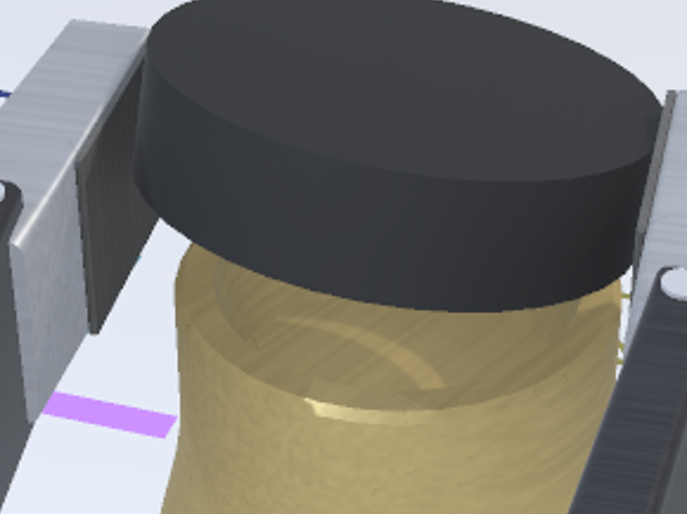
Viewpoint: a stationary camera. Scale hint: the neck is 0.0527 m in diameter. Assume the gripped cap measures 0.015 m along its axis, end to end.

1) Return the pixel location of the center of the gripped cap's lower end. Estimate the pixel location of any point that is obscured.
(388, 197)
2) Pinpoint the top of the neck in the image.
(398, 277)
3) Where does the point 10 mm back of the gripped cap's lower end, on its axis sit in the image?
(402, 115)
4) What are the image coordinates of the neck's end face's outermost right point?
(613, 279)
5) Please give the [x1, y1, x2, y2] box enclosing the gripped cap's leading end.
[132, 100, 637, 313]
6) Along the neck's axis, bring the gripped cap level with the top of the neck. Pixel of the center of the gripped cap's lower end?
(386, 295)
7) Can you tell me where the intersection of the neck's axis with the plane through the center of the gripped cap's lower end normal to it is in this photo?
(400, 179)
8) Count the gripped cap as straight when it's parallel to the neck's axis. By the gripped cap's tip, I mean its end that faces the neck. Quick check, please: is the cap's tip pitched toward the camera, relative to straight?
Yes
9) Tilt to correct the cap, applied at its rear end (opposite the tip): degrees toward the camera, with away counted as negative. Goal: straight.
11°
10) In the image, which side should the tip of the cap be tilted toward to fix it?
Right
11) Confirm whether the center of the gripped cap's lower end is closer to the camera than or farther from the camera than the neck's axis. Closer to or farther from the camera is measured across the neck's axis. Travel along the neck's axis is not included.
closer
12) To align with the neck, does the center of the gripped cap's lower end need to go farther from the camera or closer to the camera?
farther
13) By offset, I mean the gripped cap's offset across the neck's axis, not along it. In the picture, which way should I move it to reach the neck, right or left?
right
